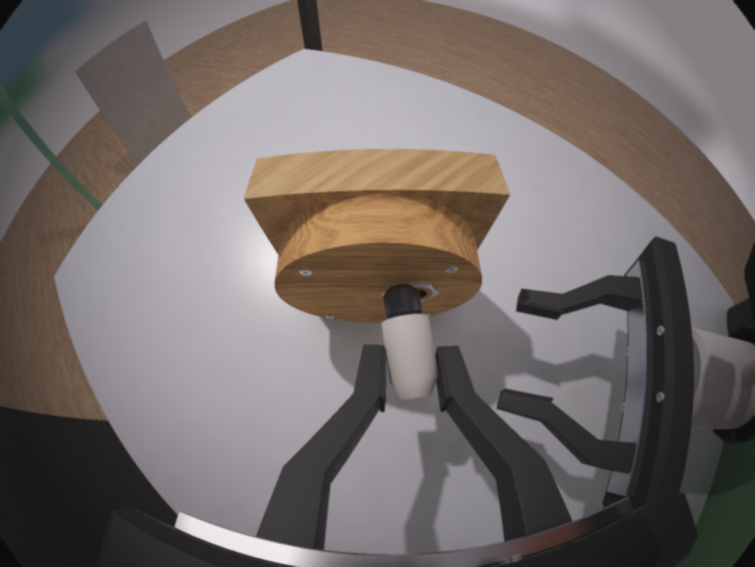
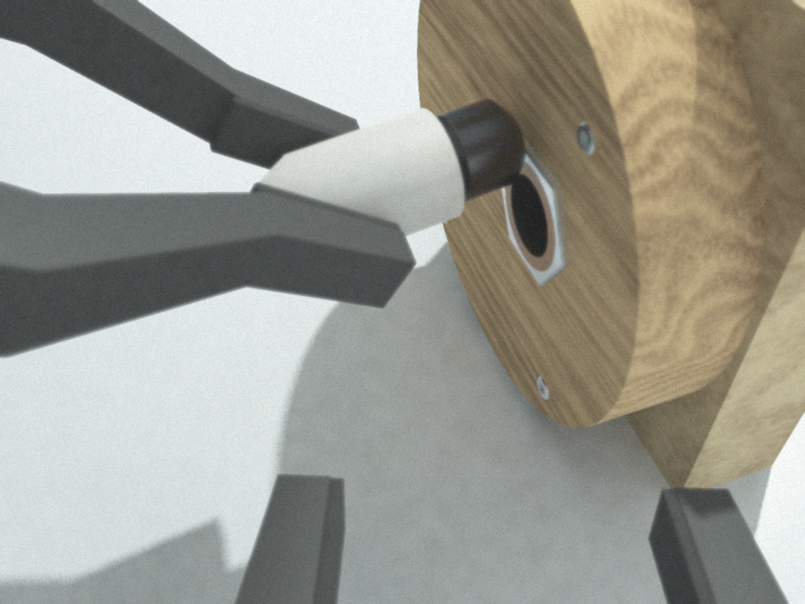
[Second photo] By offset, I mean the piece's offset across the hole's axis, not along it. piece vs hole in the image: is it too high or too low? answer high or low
high
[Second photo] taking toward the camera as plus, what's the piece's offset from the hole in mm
+4.8 mm
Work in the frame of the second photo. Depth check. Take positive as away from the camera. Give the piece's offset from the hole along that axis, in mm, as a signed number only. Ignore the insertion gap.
-4.8
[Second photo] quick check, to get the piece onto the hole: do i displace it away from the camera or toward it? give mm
away from the camera, 4.8 mm
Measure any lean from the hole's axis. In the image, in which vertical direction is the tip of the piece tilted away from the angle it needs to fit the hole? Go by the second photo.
Up
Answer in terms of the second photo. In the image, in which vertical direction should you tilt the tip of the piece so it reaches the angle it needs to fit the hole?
Down
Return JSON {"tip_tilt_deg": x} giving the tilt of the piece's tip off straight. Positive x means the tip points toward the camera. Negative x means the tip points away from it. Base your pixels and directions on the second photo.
{"tip_tilt_deg": -3}
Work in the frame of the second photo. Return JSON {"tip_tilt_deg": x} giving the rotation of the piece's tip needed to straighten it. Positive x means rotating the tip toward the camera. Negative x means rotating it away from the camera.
{"tip_tilt_deg": 3}
